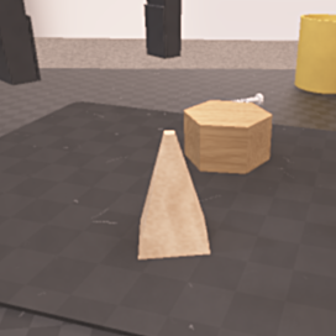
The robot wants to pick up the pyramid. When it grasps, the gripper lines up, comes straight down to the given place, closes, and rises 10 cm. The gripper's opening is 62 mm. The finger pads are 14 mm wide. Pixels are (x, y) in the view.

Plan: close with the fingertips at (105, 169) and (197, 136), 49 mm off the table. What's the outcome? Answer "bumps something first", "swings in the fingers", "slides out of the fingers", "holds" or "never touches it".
slides out of the fingers
